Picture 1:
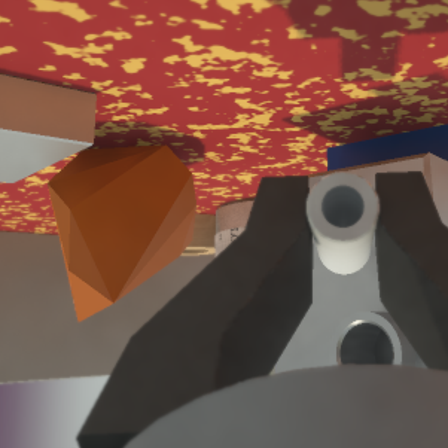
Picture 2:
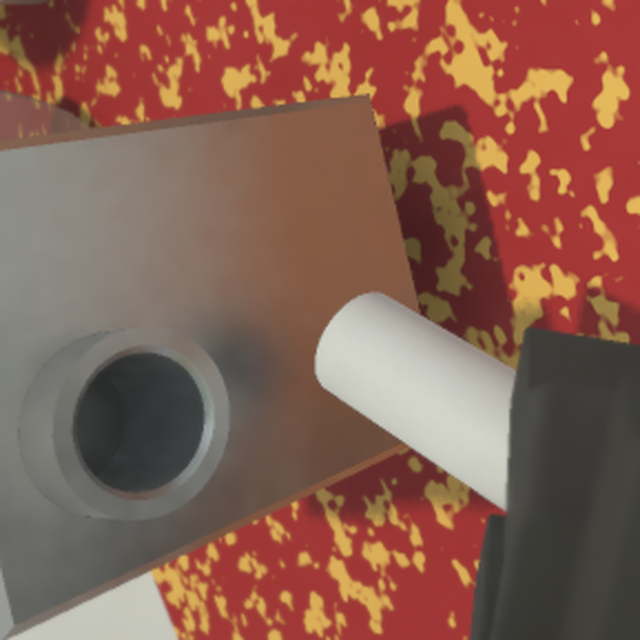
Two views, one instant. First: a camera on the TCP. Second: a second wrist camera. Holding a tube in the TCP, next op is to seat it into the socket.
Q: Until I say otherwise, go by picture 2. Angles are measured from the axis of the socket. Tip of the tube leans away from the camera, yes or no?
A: No
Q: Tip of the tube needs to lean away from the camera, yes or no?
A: Yes
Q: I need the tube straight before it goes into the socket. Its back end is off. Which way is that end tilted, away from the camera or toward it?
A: Away from the camera.
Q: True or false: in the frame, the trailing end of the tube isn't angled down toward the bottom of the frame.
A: False
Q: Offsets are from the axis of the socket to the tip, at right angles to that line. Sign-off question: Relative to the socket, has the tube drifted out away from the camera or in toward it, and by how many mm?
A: Out away from the camera, 25.5 mm
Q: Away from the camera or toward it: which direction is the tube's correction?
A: Toward the camera.
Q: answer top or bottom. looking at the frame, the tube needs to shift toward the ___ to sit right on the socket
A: bottom
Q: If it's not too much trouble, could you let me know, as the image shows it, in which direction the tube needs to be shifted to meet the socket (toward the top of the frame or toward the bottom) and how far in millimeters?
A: Toward the bottom of the frame, 7.2 mm
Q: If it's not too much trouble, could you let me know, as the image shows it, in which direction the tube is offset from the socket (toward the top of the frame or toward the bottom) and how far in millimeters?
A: Toward the top of the frame, 7.2 mm
